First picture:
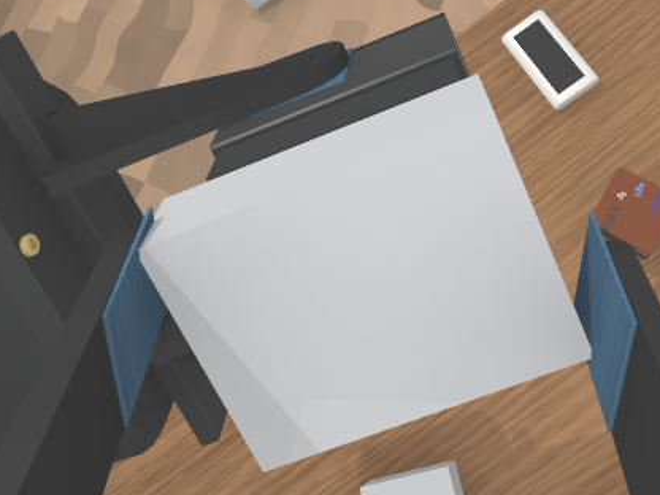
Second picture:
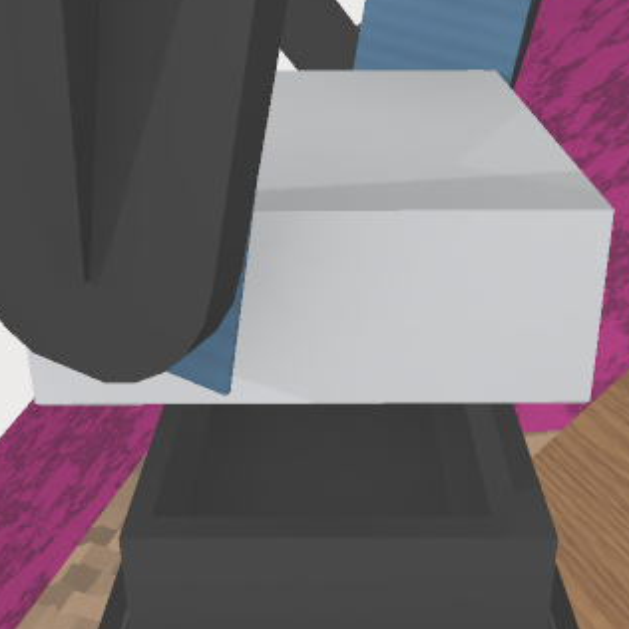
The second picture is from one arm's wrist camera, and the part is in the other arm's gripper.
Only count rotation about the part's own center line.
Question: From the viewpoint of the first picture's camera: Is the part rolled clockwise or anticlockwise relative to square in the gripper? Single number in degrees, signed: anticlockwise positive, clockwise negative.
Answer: +24

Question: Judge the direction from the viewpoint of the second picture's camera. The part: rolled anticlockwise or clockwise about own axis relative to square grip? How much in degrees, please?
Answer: 24 deg anticlockwise

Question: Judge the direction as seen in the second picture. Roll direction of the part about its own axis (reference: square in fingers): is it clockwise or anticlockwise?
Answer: anticlockwise

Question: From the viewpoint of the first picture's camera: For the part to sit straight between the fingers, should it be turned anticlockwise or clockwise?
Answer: clockwise
